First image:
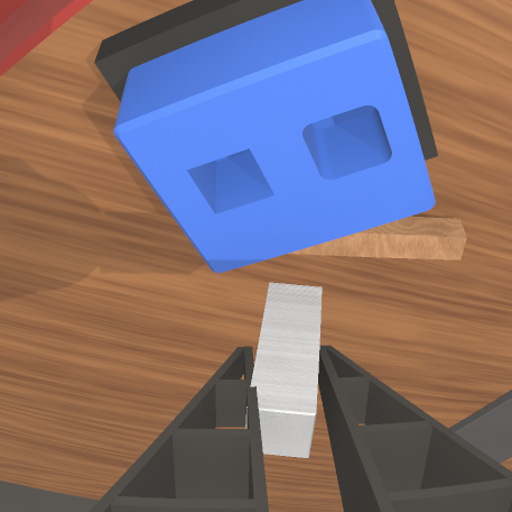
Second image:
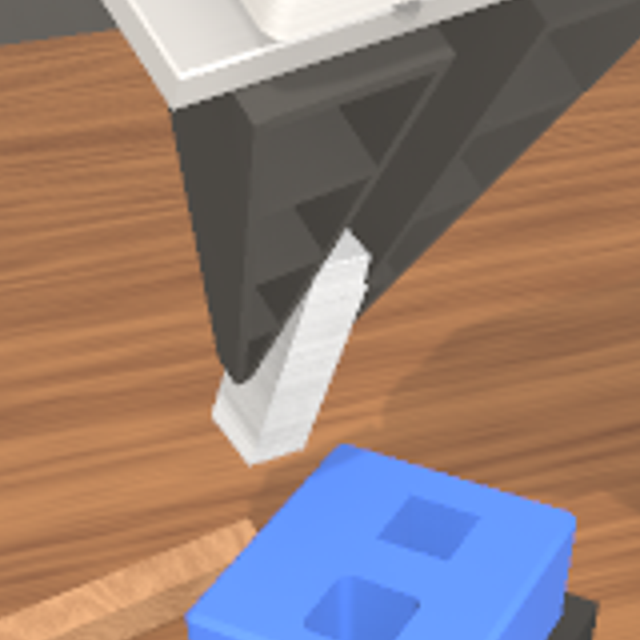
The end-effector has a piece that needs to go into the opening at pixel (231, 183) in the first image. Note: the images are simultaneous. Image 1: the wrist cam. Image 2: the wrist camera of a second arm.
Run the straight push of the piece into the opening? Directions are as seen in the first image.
No. Swing the piece's back end 7° right and 19° to the far side, pivoting on its tip. Roll it 24° counterclockwise, as seen from its back end. Shift the piece 15.8 mm left and 41.0 mm to the near side. Then guide it straight in.
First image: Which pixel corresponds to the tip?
x=293, y=305
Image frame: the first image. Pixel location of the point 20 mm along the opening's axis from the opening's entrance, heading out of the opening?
x=231, y=237
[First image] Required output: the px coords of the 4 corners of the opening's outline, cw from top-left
x=186, y=170, x=249, y=148, x=274, y=195, x=215, y=214
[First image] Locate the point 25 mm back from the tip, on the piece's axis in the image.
x=287, y=358
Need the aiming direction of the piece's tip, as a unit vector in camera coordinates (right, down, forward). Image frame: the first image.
[0.15, -0.41, 0.90]
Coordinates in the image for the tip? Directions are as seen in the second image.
x=257, y=433
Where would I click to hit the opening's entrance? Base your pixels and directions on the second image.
x=429, y=527
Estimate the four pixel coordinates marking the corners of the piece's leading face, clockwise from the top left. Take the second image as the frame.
x=210, y=417, x=265, y=401, x=303, y=450, x=248, y=467
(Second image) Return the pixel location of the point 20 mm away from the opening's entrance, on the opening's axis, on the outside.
x=433, y=451
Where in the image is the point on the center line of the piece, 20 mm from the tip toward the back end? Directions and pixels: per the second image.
x=280, y=366
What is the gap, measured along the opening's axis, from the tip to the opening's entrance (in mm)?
11.6 mm
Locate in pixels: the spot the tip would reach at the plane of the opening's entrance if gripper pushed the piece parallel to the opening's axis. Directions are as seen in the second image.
x=259, y=476
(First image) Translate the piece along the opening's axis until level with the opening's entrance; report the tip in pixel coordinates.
x=291, y=276
